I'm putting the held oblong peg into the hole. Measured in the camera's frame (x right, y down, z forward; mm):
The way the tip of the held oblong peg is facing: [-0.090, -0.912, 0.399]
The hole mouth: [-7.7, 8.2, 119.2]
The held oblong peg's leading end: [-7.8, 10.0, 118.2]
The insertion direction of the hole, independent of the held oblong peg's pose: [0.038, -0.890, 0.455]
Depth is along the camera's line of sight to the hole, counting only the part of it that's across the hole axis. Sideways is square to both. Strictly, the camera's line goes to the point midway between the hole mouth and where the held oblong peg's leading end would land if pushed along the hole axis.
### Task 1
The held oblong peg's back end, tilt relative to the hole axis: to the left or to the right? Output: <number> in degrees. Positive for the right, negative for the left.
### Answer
8

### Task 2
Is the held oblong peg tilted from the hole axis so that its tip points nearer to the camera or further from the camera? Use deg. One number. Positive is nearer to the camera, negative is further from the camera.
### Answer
3

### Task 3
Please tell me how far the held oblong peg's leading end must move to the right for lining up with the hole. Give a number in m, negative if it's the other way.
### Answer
0.0000
